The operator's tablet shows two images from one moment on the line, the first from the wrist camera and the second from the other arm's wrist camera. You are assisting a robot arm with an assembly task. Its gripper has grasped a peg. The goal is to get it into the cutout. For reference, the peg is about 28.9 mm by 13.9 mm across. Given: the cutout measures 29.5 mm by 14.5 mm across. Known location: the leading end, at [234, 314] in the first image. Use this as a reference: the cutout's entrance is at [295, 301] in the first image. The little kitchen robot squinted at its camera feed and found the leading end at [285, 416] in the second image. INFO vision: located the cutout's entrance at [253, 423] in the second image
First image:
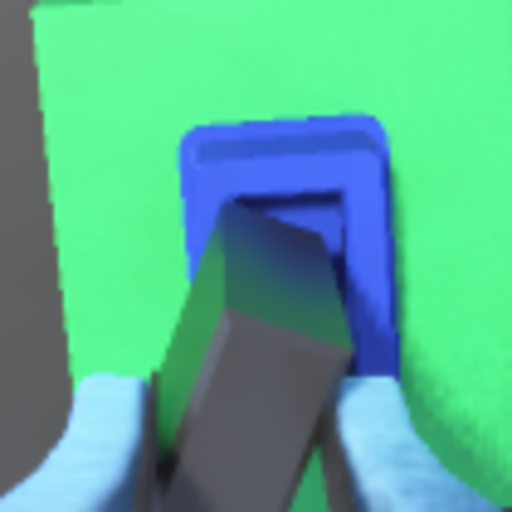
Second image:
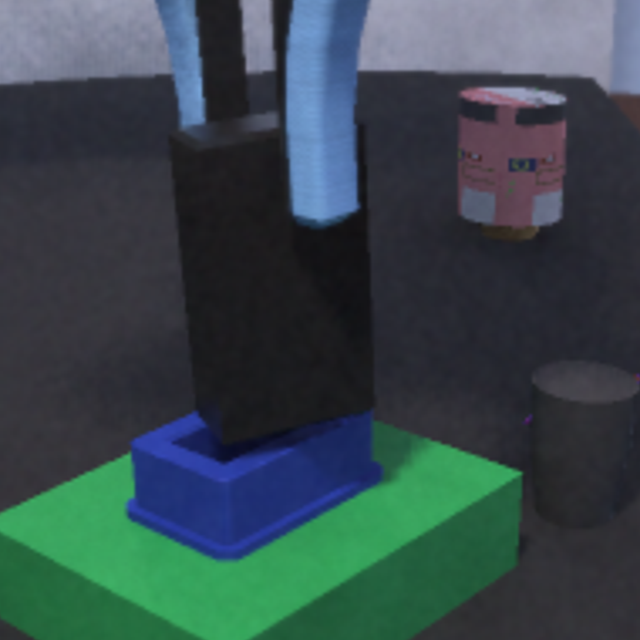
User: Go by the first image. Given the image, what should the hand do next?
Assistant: Swing the peg's back end 2 degrees further from the camera, pivoting on its leading end. Roll it 24 degrees anticlockwise, as seen from its back end. Shift the peg 8.3 mm to the right. Then slide it straight in.
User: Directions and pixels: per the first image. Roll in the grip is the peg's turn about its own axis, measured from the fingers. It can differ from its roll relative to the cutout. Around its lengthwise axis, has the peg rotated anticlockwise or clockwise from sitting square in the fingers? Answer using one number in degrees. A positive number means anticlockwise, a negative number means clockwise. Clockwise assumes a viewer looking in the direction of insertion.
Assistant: -20
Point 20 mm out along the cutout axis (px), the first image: [302, 351]
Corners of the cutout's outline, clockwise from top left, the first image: [233, 200], [343, 192], [355, 398], [250, 406]
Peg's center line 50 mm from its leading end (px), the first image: [239, 446]
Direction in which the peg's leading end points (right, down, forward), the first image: [0.00, -0.24, 0.97]
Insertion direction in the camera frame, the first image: [0.00, -0.28, 0.96]
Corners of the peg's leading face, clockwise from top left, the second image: [205, 421], [339, 389], [366, 412], [227, 446]
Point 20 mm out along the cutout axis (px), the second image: [249, 321]
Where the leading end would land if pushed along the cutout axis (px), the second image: [286, 435]
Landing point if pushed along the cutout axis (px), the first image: [234, 305]
